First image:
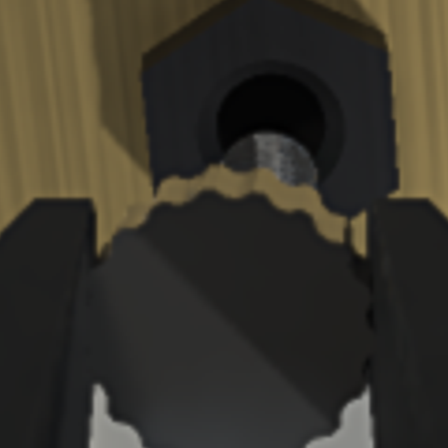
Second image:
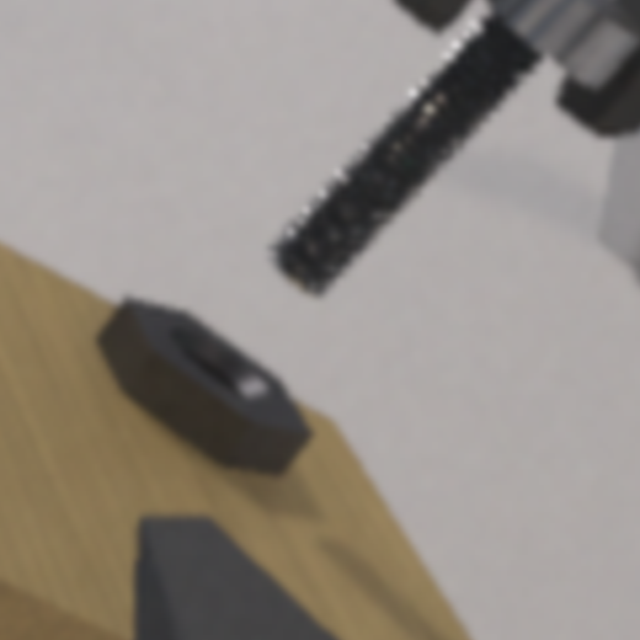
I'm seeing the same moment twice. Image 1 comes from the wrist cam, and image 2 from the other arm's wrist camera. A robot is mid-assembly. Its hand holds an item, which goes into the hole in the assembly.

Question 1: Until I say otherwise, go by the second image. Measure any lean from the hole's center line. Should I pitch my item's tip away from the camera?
No.
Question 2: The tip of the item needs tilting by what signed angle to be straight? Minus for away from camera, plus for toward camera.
+3.1°
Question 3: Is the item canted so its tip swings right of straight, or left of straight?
Left
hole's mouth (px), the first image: x=271, y=132
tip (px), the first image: x=267, y=178
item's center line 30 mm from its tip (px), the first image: x=228, y=327
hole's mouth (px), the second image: x=219, y=364
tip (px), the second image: x=293, y=273
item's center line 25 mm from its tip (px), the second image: x=517, y=34
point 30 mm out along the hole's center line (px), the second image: x=450, y=53
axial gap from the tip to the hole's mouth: 9 mm
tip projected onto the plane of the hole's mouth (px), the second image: x=223, y=367
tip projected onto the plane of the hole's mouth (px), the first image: x=265, y=130
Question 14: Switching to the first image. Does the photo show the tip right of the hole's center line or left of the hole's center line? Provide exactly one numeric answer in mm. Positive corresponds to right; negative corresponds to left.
0
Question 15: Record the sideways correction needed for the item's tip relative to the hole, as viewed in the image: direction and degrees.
Left, 4.2°
